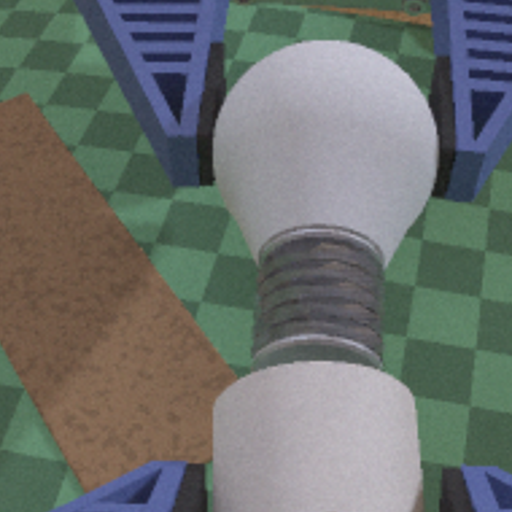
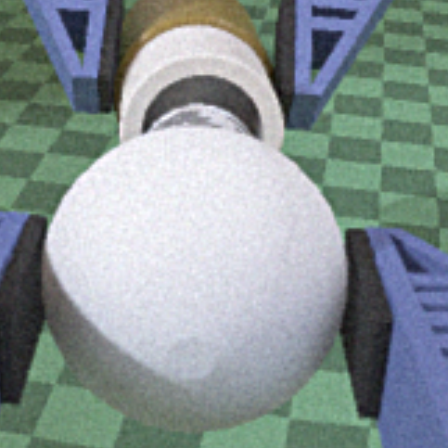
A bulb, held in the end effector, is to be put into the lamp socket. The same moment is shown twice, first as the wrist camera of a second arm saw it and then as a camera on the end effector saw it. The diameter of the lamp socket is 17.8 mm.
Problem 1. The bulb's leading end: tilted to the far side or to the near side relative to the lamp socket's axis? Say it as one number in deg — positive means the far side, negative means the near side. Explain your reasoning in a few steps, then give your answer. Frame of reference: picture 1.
Leading end at (317, 376)
50 mm back along its center line: (328, 89)
If it were straight, that would be at (305, 88)
The difference has a component of 1.1 px to the far side
At about 4.63 px/mm, that's 1.1 / 4.63 = 0.2 mm
Its back end leans asin(0.2 / 50) = 0° that way
Final answer: 0
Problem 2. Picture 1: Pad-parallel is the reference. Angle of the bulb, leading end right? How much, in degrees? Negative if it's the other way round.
0
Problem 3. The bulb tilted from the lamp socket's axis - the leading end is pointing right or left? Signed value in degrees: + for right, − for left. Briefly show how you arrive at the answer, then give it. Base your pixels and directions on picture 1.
Leading end at (317, 376)
50 mm back along its center line: (328, 89)
If it were straight, that would be at (305, 88)
The difference has a component of 22.2 px right
At about 6.58 px/mm, that's 22.2 / 6.58 = 3.4 mm
Its back end leans asin(3.4 / 50) = 4° that way, so its leading end points left
Final answer: -4
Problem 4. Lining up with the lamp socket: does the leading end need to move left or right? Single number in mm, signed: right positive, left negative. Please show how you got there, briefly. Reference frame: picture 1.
Leading end at (317, 376), lamp socket at (314, 409)
Gap along the axis ≈ 5.5 mm
Pushed straight in, it lands at (318, 416)
Its miss has a component of 4.4 px right
Scale that way ≈ 8.37 px/mm
Offset = 4.4 / 8.37 = 0.5 mm
Final answer: -0.5
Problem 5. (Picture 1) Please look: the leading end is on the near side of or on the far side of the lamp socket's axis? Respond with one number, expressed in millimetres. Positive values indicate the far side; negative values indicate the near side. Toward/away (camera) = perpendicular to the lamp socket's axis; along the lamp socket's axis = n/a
+1.9
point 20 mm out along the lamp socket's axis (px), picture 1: (308, 270)
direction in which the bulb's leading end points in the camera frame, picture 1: [-0.01, 0.89, -0.46]
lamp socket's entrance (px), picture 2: (202, 133)
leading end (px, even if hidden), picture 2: (199, 159)
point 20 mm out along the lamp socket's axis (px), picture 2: (211, 185)
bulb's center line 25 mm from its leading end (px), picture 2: (196, 233)
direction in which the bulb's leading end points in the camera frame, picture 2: [-0.01, -0.35, 0.94]
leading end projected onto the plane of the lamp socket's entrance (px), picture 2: (197, 145)
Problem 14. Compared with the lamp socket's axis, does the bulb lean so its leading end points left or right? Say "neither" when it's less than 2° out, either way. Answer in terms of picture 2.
right
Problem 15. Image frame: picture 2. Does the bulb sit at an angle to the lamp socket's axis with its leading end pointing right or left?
right
